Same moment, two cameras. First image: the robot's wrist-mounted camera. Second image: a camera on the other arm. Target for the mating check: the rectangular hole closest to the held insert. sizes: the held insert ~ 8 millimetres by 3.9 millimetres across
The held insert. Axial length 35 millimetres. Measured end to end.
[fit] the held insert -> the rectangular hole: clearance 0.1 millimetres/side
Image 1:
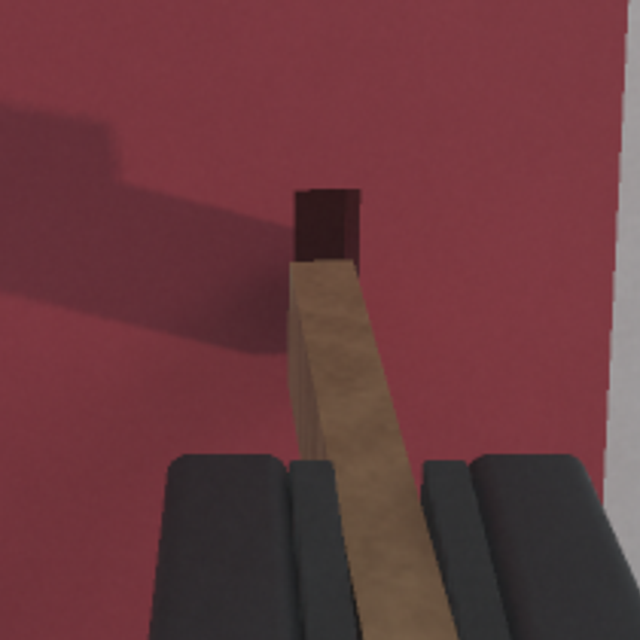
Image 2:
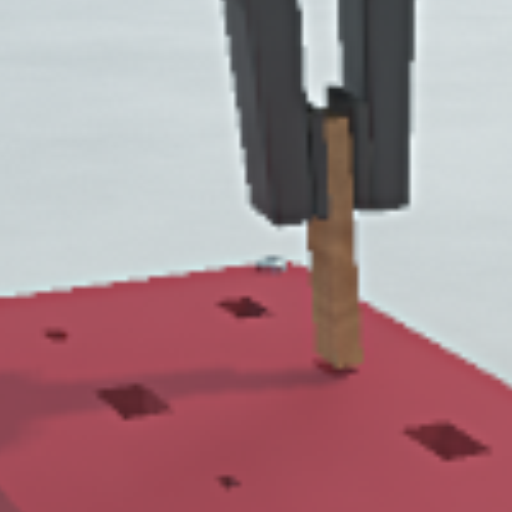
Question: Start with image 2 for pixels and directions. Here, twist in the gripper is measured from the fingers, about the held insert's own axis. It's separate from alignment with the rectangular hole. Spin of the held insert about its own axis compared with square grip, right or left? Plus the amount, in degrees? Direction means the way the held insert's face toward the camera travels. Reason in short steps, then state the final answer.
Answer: Across its tip, its midline runs from [326, 360] to [351, 356]
Square in the fingers, that would run from [326, 360] to [351, 356]
So it's rolled about 0°
=> 0°
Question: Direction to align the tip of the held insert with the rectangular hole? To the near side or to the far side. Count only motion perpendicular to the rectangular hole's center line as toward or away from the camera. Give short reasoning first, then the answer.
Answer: Image 2: tip at [339, 358], rectangular hole at [335, 367]
Image 1: tip at [320, 322], rectangular hole at [326, 252]
Let g be the gap along the axis, d the offset away from image 2's camera, and s the offset to the right in image 2
s ≈ 0.7 mm
In image 2 it looks 1.3 mm out along the axis: 0.96 g + 0.3 d = 1.3
In image 1 it looks 3.9 mm out along the axis: 0.44 g - 0.73 d + 0.53 s = 3.9
Solving: g = 2.4 mm, d = -3.4 mm
=> far side
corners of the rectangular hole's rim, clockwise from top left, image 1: [294, 189], [360, 189], [358, 313], [293, 314]
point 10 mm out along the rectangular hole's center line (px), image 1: [346, 330]
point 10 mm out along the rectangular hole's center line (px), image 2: [330, 300]
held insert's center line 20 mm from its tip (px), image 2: [330, 220]
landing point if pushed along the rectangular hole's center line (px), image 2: [340, 374]
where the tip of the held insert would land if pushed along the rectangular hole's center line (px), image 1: [315, 303]
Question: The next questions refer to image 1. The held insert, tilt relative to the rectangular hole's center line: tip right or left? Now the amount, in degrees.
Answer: 0°
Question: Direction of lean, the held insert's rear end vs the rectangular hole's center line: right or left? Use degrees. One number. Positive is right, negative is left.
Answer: 0
